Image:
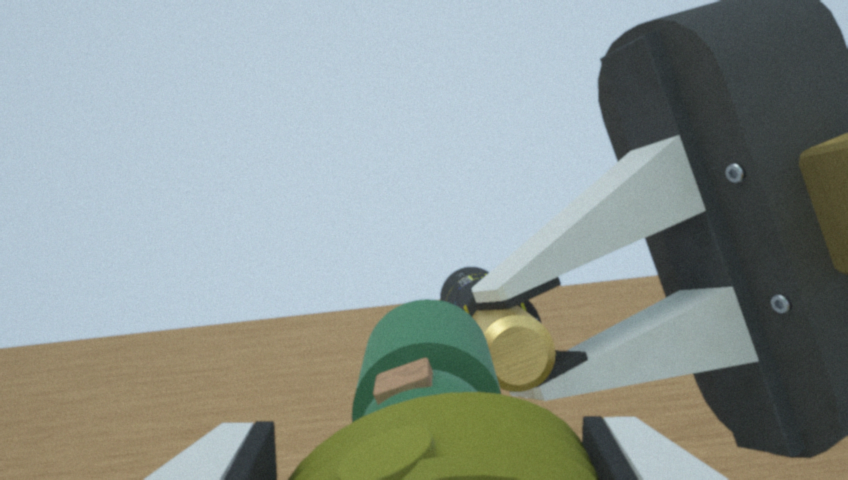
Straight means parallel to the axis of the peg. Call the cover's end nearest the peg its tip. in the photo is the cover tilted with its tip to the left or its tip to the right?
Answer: right
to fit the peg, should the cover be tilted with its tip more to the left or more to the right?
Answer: left
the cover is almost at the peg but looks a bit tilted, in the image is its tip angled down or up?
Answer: its tip is angled up.
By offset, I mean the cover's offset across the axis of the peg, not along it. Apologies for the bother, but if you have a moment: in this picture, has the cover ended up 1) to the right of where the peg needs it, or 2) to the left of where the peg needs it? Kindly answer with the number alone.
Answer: 2
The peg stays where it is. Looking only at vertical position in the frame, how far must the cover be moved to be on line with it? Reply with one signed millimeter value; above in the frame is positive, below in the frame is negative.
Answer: -3.9 mm
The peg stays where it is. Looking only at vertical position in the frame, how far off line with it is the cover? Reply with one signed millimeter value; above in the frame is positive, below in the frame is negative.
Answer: +3.9 mm
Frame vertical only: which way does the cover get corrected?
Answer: Toward the bottom
